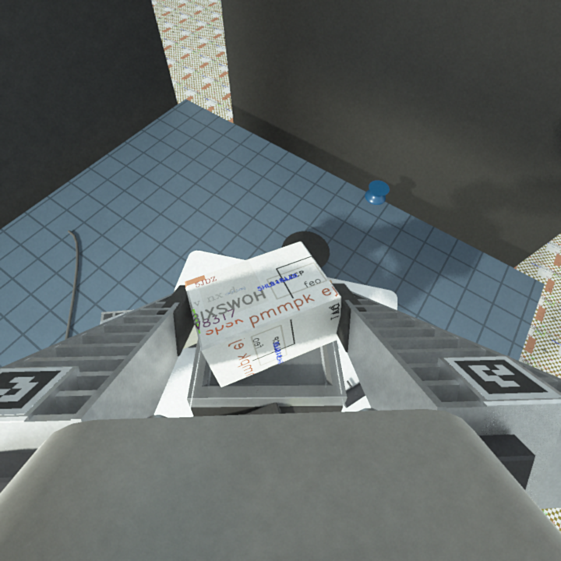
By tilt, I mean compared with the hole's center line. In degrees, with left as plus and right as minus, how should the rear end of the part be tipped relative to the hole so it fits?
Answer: -8°
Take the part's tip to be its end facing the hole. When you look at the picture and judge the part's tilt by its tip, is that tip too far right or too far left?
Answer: The tip is too far right.
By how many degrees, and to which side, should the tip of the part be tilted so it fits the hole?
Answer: 8° to the left
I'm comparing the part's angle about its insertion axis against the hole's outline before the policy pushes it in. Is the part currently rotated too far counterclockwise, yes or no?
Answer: Yes.
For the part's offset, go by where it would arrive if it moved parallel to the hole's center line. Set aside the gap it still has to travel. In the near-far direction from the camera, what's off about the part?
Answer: It's too near the camera.
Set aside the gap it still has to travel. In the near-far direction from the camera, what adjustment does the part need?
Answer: Move it farther from the camera.
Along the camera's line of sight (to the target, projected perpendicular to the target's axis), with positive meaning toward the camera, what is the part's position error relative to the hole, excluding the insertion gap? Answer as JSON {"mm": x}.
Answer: {"mm": 5.8}
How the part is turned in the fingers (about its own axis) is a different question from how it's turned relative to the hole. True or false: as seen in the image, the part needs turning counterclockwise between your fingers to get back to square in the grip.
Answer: False
